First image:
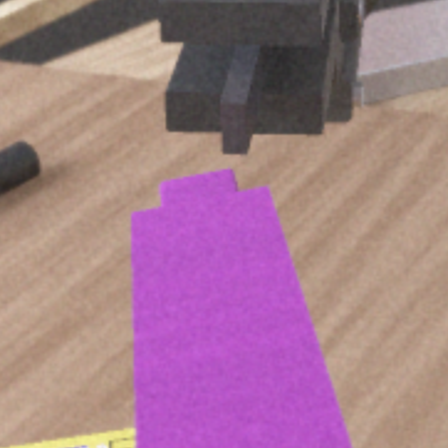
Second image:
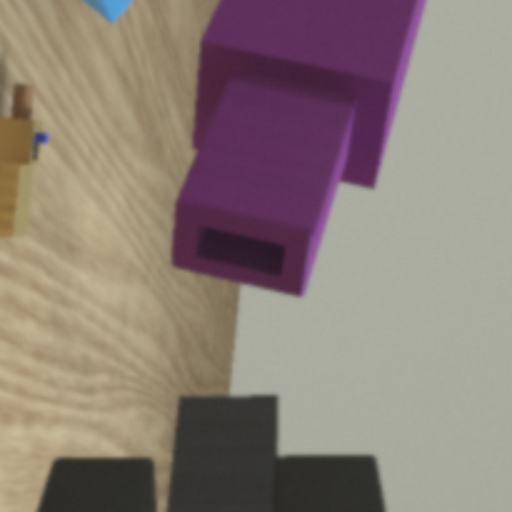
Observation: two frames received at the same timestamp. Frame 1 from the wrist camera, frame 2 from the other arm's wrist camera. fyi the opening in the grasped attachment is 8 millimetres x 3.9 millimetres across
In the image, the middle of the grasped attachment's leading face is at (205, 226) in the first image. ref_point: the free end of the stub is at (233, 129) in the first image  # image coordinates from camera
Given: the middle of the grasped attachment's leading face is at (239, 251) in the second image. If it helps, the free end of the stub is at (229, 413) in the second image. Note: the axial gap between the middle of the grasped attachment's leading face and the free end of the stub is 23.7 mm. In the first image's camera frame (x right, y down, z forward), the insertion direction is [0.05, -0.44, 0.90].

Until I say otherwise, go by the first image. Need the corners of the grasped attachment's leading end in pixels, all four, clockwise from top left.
(158, 181), (233, 166), (252, 271), (178, 285)
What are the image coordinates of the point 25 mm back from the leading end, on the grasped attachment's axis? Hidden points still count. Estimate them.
(219, 307)
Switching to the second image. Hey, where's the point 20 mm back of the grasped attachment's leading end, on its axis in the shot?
(289, 115)
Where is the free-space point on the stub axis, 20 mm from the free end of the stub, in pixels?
(237, 271)
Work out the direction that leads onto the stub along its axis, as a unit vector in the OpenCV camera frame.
[0.00, 0.41, -0.91]
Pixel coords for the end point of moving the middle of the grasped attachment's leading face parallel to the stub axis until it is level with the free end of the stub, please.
(230, 415)
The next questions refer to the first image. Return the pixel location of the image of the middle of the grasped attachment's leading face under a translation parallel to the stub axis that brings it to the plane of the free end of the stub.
(232, 128)
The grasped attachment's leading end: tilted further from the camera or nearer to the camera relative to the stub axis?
further
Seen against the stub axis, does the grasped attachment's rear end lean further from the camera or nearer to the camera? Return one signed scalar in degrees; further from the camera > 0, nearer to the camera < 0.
-16
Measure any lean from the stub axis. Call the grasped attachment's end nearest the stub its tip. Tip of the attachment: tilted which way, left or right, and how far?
8° to the left
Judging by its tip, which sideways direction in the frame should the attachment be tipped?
Right
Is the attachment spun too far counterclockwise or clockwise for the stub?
Counterclockwise
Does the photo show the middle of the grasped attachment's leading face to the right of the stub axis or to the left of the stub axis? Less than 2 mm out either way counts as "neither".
neither
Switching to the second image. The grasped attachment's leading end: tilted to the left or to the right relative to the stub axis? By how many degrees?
left, 12 degrees
